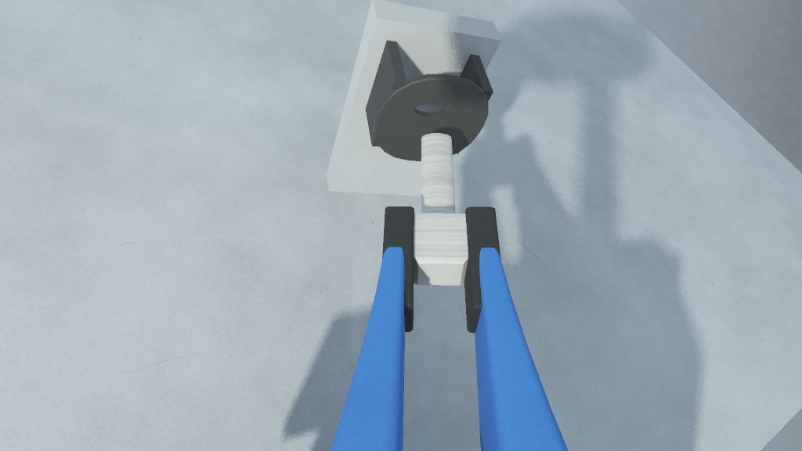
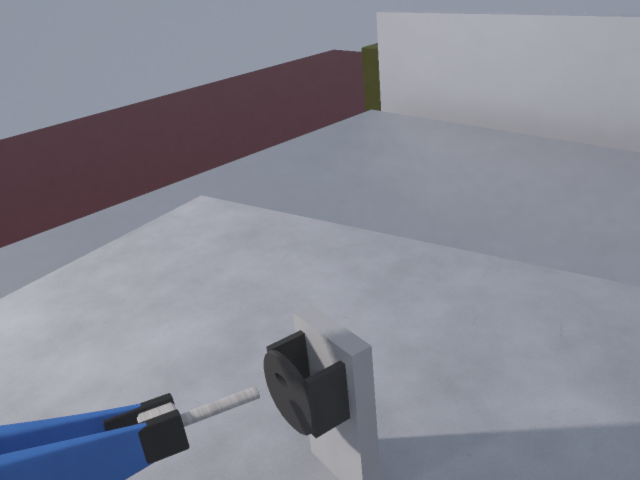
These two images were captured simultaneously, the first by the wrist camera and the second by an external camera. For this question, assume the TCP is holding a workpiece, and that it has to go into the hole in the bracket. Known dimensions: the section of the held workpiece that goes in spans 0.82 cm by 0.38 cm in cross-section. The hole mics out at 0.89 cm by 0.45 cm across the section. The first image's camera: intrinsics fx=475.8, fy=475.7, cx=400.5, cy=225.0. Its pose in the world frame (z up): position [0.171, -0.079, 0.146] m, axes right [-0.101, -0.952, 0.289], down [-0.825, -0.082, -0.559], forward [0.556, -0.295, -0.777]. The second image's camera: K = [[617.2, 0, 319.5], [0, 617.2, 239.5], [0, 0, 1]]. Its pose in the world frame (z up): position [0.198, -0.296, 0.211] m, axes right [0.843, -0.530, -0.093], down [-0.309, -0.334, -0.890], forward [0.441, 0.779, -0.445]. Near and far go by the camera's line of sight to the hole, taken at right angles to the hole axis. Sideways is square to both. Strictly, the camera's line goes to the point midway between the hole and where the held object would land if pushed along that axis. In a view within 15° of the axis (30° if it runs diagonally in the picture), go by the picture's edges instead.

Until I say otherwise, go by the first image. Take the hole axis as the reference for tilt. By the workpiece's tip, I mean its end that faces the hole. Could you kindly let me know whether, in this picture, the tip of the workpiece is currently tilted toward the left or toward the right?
The tip is tilted toward the right.

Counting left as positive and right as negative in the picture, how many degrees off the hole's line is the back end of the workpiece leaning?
10°

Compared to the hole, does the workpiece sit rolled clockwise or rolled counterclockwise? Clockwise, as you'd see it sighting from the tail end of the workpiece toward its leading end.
Counterclockwise

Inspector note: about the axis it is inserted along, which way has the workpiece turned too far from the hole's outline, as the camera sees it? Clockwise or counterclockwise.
counterclockwise

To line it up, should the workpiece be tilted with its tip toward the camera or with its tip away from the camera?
Tilt it 5° with its tip toward the camera.
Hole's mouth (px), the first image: x=429, y=110
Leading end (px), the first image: x=436, y=137
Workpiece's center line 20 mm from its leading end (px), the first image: x=437, y=195
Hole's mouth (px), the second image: x=281, y=380
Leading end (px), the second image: x=257, y=392
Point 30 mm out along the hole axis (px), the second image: x=210, y=417
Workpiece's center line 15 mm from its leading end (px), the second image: x=218, y=407
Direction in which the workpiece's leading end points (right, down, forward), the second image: [0.90, -0.27, 0.33]
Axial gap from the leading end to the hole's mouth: 10.5 mm
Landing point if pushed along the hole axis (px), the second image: x=281, y=379
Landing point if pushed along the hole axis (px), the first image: x=429, y=110

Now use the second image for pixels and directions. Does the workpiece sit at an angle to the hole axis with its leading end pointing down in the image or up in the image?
Down
